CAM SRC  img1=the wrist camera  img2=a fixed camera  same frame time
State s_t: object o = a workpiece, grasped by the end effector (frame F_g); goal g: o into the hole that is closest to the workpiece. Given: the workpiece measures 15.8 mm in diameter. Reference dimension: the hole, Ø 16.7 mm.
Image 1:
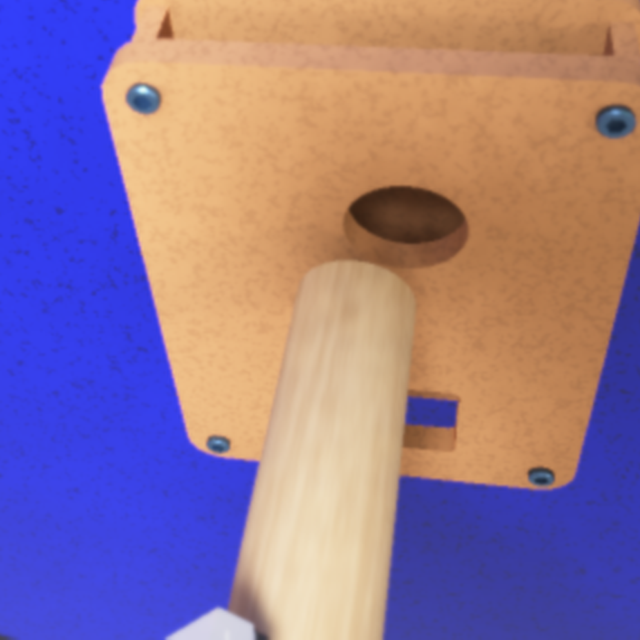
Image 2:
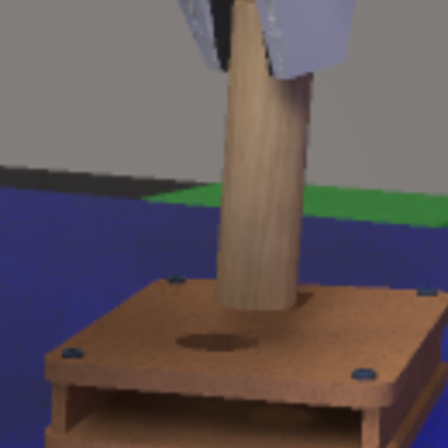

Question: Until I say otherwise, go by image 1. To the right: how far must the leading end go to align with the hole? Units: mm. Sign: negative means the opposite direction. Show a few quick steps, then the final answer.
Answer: Leading end at (356, 300), hole at (405, 228)
Gap along the axis ≈ 7.7 mm
Pushed straight in, it lands at (361, 255)
Its miss has a component of 41.2 px to the left
Scale that way ≈ 7.43 px/mm
Offset = 41.2 / 7.43 = 5.5 mm
Final answer: 5.5
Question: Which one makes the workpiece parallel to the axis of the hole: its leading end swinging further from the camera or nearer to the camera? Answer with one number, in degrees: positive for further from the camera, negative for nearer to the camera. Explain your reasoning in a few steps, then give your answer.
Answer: Leading end at (356, 300)
30 mm back along its center line: (321, 515)
If it were straight, that would be at (330, 521)
The difference has a component of 4.5 px nearer to the camera
At about 4.18 px/mm, that's 4.5 / 4.18 = 1.1 mm
Its rear end leans asin(1.1 / 30) = 2° that way, so its leading end points further from the camera
Final answer: -2
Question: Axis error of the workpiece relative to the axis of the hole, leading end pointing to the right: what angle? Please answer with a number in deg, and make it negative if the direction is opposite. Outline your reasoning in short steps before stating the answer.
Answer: Leading end at (356, 300)
30 mm back along its center line: (321, 515)
If it were straight, that would be at (330, 521)
The difference has a component of 9.5 px to the left
At about 9.14 px/mm, that's 9.5 / 9.14 = 1.0 mm
Its rear end leans asin(1.0 / 30) = 2° that way, so its leading end points to the right
Final answer: 2
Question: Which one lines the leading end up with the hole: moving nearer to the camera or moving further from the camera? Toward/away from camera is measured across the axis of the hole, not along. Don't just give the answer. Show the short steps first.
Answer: Image 1: leading end at (356, 300), hole at (405, 228)
Image 2: leading end at (254, 301), hole at (216, 342)
Let g be the gap along the axis, d the offset away from image 1's camera, and s the offset to the right in image 1
s ≈ -5.5 mm
In image 1 it looks 10.0 mm out along the axis: 0.76 g + 0.65 d + 0.02 s = 10.0
In image 2 it looks 8.5 mm out along the axis: 0.98 g + 0.21 d + 0.06 s = 8.5
Solving: g = 7.6 mm, d = 6.7 mm
Final answer: nearer
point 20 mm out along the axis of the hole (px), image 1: (395, 357)
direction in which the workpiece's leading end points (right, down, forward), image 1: [0.18, -0.64, 0.75]
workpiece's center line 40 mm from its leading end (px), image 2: (268, 106)
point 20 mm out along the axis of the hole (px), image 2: (220, 245)
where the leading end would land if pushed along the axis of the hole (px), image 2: (253, 337)
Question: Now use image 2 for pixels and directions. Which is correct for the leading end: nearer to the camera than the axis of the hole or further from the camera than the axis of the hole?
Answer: further
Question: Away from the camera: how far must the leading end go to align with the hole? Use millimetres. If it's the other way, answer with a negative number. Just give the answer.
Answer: -4.7
